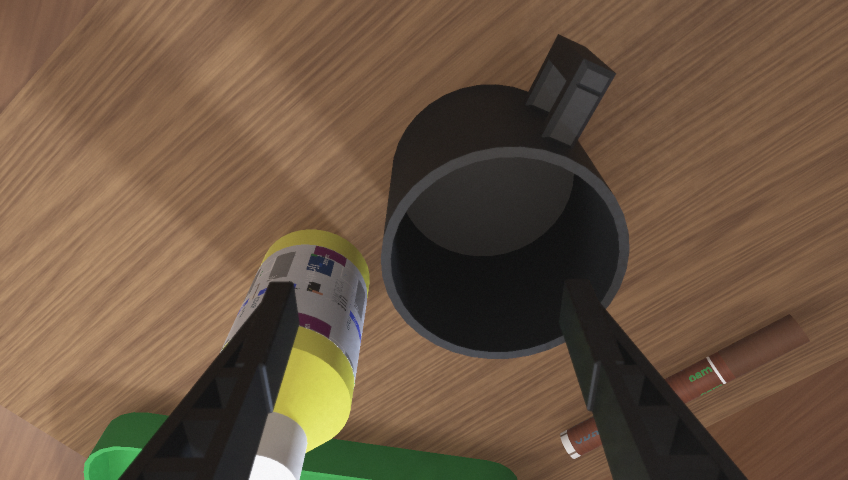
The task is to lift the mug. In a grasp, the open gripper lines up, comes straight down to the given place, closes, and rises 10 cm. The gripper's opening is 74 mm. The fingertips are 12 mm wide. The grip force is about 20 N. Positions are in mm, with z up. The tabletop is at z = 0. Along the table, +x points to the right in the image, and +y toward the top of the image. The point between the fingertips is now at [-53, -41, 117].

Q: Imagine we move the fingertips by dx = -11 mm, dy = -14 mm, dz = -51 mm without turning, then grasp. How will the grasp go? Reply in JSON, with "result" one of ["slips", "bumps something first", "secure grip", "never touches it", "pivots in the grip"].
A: {"result": "secure grip"}

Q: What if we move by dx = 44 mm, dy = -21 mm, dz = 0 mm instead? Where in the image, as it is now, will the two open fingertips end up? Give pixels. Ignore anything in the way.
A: [452, 360] and [702, 358]

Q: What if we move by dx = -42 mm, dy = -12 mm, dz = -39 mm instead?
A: [202, 266] and [414, 265]

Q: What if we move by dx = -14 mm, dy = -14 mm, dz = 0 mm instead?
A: [254, 343] and [507, 342]

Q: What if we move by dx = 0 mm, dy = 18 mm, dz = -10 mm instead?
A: [297, 230] and [561, 228]
